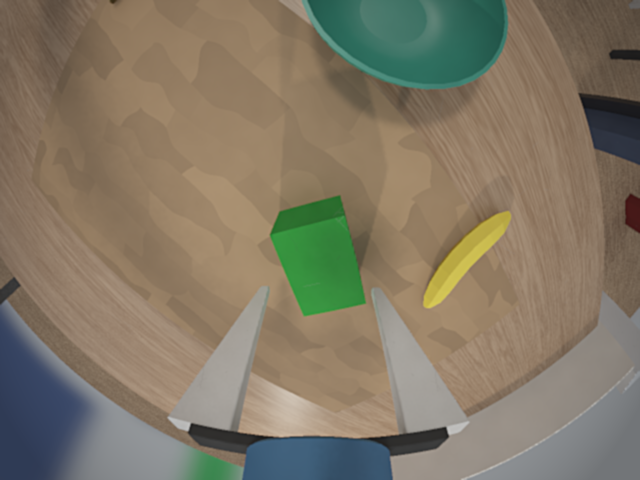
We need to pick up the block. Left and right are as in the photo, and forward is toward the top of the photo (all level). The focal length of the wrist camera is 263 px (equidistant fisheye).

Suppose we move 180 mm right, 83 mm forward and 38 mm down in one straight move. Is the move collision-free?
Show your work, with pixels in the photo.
Path of the gripper's tip: [320, 290] to [527, 177]
Height above the table: 55 mm to 18 mm
After 58 mm, a finger hits the block at [337, 250].
Answer: No.

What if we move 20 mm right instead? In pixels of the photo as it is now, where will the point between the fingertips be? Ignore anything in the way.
[348, 290]

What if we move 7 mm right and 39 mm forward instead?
[331, 241]
